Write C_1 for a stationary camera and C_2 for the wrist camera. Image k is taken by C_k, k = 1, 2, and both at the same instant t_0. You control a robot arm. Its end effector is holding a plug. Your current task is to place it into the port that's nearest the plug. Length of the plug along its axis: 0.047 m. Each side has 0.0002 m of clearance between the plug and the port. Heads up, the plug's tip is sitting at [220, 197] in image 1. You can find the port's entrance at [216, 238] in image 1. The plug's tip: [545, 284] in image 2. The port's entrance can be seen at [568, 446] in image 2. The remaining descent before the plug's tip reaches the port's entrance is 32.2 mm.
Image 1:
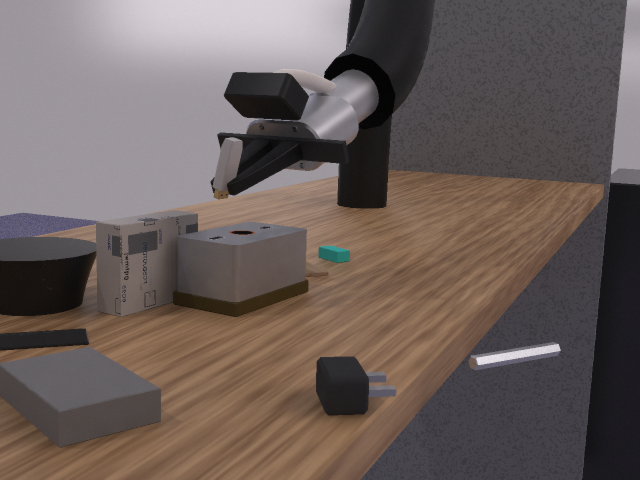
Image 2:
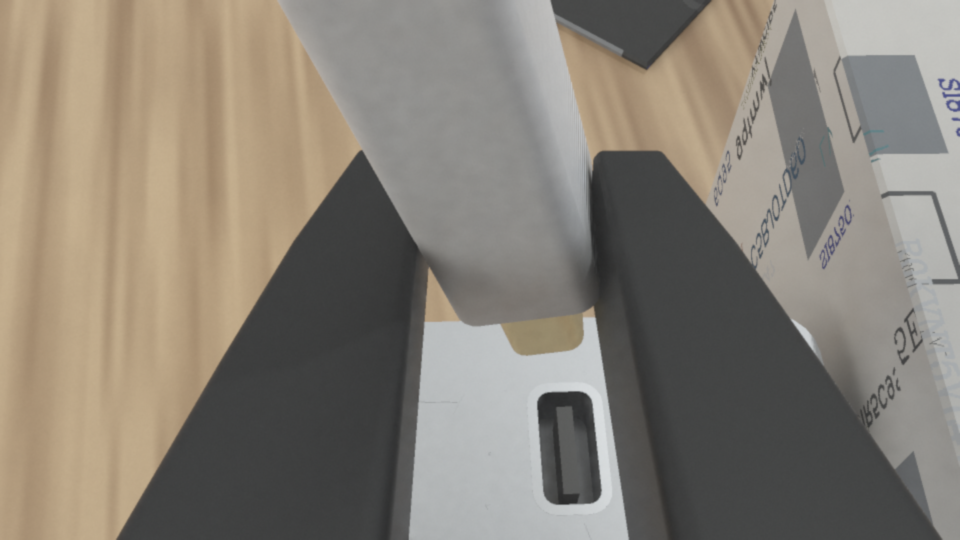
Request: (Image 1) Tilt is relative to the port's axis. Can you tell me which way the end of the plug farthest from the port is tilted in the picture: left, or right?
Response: Right
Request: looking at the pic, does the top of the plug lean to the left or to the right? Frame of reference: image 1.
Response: right
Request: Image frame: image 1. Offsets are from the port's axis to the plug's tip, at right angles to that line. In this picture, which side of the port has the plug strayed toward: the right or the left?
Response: It has strayed toward the right.
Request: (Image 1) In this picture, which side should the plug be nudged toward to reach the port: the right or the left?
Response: It should be nudged toward the left.
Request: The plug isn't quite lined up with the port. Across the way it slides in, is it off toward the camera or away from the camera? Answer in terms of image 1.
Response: toward
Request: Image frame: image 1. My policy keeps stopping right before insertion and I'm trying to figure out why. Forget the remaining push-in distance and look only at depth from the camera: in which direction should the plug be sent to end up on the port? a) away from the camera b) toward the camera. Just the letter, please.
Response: a
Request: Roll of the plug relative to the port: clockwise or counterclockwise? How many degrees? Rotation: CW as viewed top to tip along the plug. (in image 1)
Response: clockwise, 2°
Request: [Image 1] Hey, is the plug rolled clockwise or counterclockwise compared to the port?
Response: clockwise
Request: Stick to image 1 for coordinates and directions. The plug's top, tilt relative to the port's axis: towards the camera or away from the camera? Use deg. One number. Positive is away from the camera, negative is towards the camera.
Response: -9
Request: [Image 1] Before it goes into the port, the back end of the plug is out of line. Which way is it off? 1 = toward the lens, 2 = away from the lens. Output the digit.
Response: 1
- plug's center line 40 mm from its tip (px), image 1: [231, 148]
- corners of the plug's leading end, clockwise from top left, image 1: [212, 197], [223, 195], [228, 198], [218, 199]
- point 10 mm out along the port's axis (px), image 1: [216, 225]
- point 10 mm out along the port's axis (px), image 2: [576, 407]
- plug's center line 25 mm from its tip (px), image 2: [461, 70]
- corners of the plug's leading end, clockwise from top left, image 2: [509, 225], [576, 215], [585, 350], [511, 359]
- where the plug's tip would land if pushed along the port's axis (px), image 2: [527, 442]
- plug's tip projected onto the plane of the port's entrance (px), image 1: [220, 238]
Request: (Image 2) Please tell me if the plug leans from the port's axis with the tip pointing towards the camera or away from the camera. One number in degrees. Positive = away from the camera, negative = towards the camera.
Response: 3
